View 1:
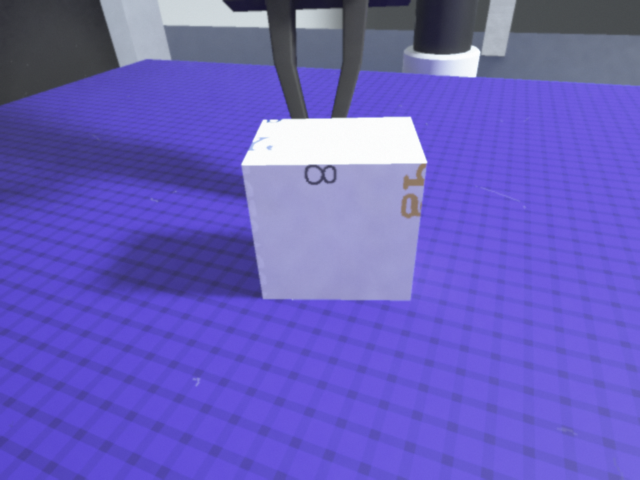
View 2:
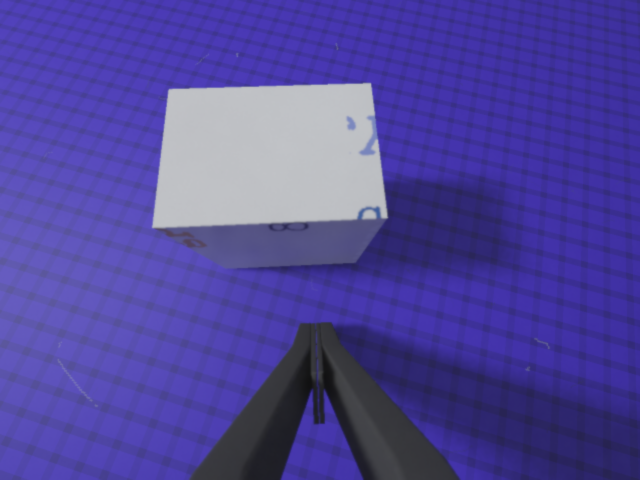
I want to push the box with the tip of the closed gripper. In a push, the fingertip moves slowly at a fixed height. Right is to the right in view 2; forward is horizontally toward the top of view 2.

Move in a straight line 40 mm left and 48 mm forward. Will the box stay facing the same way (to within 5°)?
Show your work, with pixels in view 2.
The push goes from (316, 341) to (234, 234).
In view 2, it goes mostly up.
The center of mass is at (283, 195). Projected to the push's height, it's at (288, 215).
The push's line passes left of the center of mass.
Pushing up, left of the center of mass, turns it clockwise.
Answer: No

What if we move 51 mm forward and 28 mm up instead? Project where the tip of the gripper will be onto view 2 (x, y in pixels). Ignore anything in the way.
(317, 207)
